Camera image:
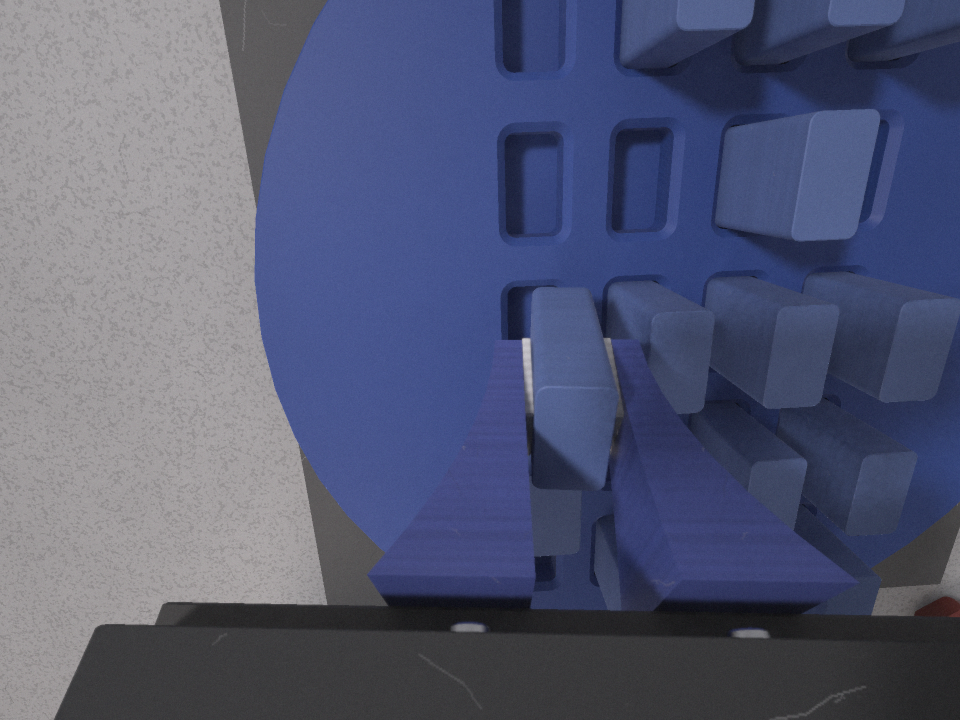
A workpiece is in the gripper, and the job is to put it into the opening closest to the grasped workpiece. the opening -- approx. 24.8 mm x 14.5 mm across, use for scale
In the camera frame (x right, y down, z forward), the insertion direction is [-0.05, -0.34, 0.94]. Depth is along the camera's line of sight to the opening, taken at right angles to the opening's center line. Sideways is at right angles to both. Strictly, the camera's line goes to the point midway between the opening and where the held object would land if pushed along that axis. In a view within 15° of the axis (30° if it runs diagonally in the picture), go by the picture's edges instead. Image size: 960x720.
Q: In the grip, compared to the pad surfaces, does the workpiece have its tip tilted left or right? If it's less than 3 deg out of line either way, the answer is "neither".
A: neither
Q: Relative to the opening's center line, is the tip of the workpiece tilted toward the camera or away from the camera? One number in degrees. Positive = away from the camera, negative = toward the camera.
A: -7.4
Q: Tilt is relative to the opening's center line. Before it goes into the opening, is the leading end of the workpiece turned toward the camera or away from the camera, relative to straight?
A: toward
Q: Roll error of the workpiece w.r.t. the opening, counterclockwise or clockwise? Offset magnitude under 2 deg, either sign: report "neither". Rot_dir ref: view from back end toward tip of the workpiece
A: neither
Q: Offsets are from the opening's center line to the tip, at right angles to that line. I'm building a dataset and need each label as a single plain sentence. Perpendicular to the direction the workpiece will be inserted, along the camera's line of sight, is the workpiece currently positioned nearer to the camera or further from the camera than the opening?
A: It is positioned nearer to the camera.
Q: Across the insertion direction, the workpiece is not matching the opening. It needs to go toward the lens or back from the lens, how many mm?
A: Back from the lens, 2 mm.
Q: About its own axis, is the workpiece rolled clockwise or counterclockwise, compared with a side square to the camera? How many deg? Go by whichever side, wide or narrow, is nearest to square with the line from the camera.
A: 9.7 deg clockwise
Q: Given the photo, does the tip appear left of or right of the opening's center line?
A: Right
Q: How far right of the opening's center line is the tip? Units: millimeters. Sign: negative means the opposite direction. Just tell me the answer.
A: 5
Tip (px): [558, 332]
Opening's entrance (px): [535, 332]
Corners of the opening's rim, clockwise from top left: [507, 288], [562, 286], [561, 373], [509, 376]
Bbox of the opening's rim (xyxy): [507, 286, 562, 376]
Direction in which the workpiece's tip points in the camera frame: [0.07, -0.54, 0.84]
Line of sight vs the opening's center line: 19.0 deg
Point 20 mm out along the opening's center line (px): [548, 357]
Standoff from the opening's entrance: 14 mm
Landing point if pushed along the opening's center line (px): [548, 317]
